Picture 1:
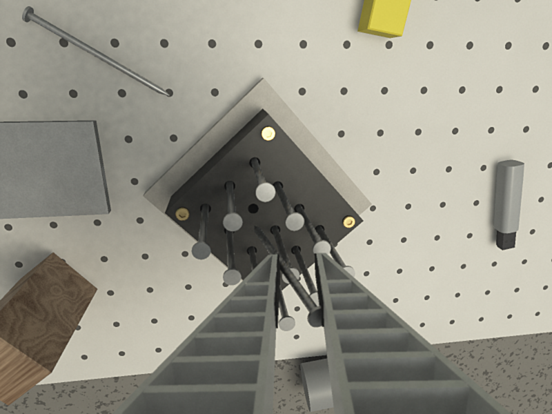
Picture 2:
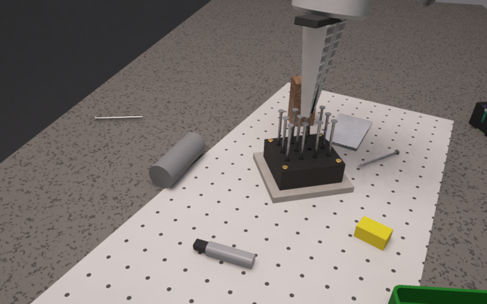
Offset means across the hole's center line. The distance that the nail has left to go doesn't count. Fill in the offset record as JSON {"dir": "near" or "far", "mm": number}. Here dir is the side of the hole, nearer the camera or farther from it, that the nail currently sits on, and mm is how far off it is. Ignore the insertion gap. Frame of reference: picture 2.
{"dir": "far", "mm": 1.4}
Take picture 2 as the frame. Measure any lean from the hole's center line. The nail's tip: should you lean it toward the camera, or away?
toward
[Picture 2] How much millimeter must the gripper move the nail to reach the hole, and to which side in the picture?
2.7 mm to the right
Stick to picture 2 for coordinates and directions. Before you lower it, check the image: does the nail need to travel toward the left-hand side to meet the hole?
No
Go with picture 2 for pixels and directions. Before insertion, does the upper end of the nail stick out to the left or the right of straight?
left
